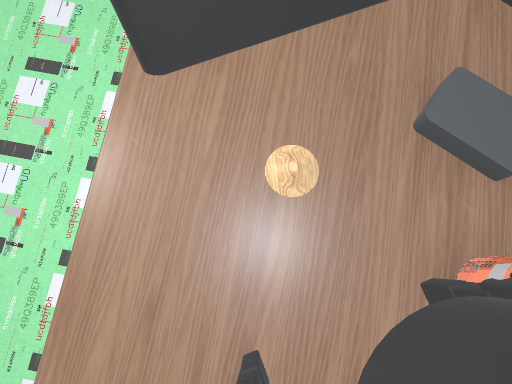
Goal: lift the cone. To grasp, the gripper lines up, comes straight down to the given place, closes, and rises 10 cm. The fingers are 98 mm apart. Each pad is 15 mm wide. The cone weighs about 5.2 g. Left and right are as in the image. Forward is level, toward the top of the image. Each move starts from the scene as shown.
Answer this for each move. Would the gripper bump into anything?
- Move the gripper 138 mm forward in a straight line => No
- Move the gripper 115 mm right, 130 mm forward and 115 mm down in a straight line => Yes
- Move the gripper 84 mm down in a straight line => No
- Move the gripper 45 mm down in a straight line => No
